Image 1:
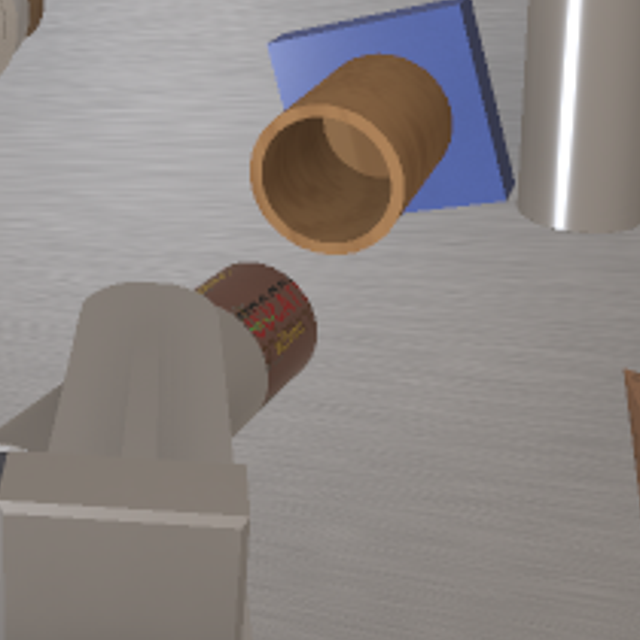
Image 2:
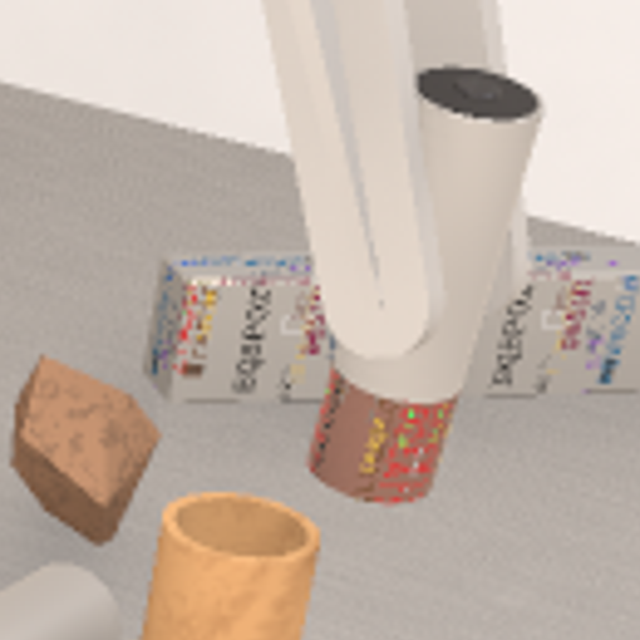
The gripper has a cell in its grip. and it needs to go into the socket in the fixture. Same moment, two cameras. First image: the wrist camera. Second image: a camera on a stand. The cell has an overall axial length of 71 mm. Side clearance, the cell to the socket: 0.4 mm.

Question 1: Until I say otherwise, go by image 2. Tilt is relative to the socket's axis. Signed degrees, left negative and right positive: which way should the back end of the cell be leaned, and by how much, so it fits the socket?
-3°
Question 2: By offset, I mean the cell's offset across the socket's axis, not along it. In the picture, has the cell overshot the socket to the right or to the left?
It has overshot to the right.
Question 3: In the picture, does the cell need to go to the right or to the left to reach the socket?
It needs to go to the left.
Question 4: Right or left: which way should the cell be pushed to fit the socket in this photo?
It should be pushed to the left.
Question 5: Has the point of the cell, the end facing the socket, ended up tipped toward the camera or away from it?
Away from it
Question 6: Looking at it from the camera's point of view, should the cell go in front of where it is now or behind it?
front
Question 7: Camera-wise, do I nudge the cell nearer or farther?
nearer
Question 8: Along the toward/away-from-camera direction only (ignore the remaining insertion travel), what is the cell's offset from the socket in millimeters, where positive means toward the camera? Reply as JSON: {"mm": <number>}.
{"mm": -18.4}
